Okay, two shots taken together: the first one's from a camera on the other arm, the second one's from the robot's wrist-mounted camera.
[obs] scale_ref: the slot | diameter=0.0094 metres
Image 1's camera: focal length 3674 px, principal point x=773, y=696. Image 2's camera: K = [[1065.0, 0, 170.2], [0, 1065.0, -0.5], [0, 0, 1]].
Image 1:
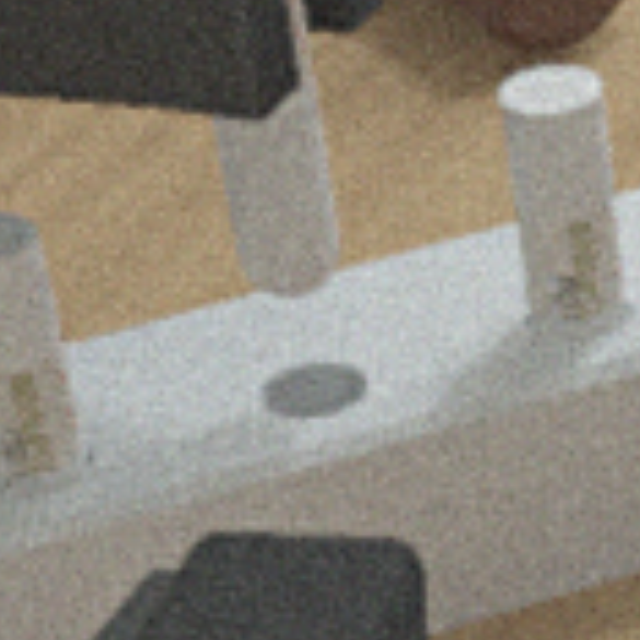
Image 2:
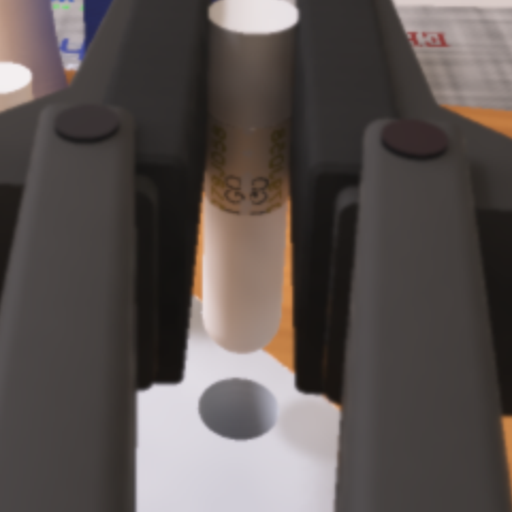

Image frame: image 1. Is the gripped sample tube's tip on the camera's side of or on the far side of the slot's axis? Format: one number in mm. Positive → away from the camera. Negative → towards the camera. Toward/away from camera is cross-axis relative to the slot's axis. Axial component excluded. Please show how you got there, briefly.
Image 1: tip at x=295, y=291, slot at x=314, y=390
Image 2: tip at x=240, y=342, slot at x=238, y=408
Let g be the gap along the axis, d the offset away from image 1's camera, and s the offset to the right in image 1
s ≈ -0.1 mm
In image 1 it looks 8.6 mm out along the axis: 0.86 g + 0.51 d = 8.6
In image 2 it looks -0.1 mm across the axis (right is positive): -0.84 d - 0.54 s = -0.1
Solving: g = 9.9 mm, d = 0.2 mm
So: 0.2

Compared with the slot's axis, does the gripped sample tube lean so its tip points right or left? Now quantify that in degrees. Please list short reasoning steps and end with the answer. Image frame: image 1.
Tip at x=295, y=291
10 mm back along its center line: x=278, y=187
If it were straight, that would be at x=277, y=187
The difference has a component of 0.7 px right
At about 12.11 px/mm, that's 0.7 / 12.11 = 0.1 mm
Its rear end leans asin(0.1 / 10) = 1° that way, so its tip points left
So: left, 1 deg
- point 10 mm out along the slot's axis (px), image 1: x=296, y=290
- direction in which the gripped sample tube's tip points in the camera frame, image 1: [0.07, 0.80, 0.59]
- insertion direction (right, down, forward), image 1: [0.08, 0.80, 0.59]
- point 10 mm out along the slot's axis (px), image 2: x=241, y=340
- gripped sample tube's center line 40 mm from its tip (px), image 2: x=253, y=17
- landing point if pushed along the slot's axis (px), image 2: x=237, y=408
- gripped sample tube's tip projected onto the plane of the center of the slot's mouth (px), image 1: x=313, y=389
